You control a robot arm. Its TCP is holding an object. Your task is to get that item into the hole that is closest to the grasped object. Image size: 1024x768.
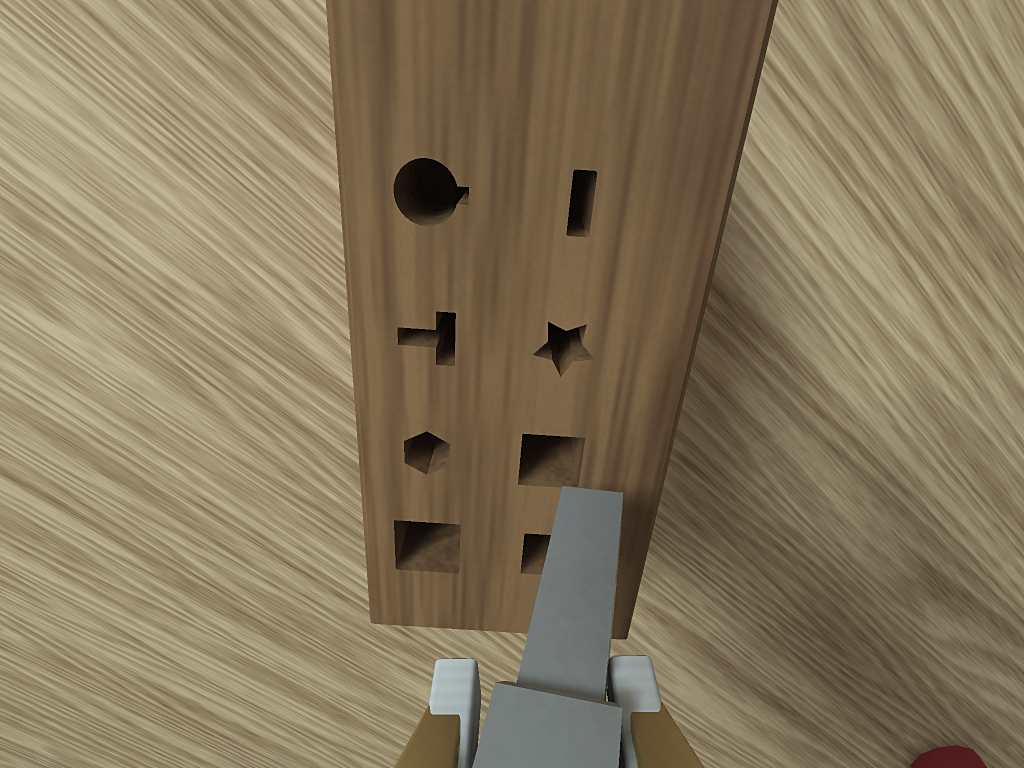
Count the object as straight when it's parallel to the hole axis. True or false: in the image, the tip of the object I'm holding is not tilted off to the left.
True
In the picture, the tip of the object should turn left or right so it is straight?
left
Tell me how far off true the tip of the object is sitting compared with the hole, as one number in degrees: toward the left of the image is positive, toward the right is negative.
-13°
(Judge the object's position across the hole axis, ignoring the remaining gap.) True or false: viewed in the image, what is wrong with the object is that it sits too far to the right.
True
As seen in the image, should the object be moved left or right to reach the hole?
Left
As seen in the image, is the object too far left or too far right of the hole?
Too far right
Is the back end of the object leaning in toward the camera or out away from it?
away
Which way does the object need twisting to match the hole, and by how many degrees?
Clockwise, 7°
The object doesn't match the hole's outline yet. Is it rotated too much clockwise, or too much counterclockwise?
It's rotated too much counterclockwise.
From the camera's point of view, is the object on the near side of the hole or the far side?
The far side.
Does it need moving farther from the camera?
No.
